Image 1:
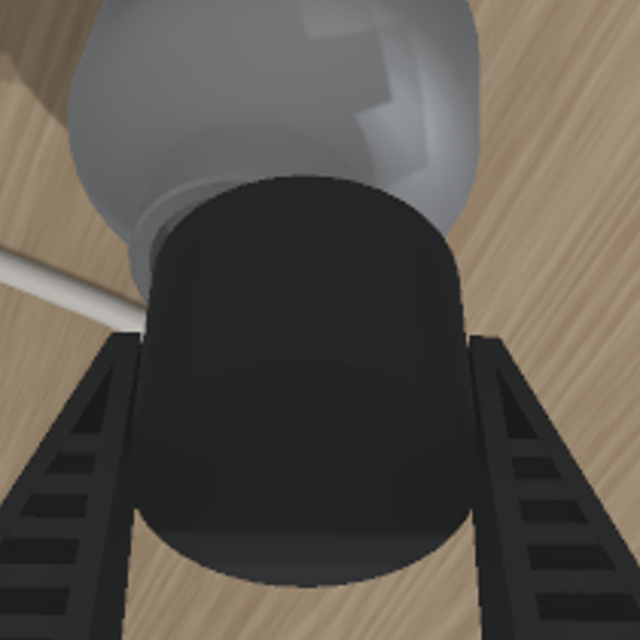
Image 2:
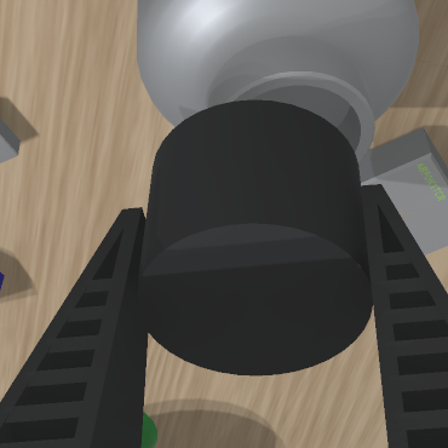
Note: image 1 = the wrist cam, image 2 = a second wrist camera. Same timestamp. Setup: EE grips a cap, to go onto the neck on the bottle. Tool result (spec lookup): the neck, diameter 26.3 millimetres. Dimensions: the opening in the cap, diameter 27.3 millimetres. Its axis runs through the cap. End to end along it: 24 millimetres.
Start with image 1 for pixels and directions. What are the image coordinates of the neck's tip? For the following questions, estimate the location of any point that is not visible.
(247, 271)
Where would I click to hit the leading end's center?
(305, 291)
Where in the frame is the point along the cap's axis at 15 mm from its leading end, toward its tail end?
(304, 402)
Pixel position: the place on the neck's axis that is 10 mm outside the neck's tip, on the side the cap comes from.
(234, 338)
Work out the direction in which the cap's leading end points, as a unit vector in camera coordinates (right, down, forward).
[0.01, -0.58, 0.81]
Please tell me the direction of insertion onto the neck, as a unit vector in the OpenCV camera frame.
[0.10, -0.57, 0.82]
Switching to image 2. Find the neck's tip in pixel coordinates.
(293, 137)
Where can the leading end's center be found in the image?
(255, 177)
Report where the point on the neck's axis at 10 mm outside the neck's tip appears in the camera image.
(301, 183)
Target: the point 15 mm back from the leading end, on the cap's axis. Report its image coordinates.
(255, 252)
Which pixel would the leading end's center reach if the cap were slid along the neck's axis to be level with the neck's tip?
(253, 155)
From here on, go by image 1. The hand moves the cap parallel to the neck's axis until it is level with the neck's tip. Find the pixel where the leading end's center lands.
(310, 260)
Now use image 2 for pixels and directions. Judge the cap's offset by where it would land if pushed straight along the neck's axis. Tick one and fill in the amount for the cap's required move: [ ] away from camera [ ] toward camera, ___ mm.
Toward camera, 2.6 mm
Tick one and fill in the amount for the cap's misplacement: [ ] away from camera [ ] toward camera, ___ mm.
Away from camera, 2.6 mm
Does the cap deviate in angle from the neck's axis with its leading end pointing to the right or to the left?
Right
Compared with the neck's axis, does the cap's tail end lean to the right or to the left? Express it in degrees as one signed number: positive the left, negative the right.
5
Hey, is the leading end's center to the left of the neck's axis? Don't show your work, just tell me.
Yes
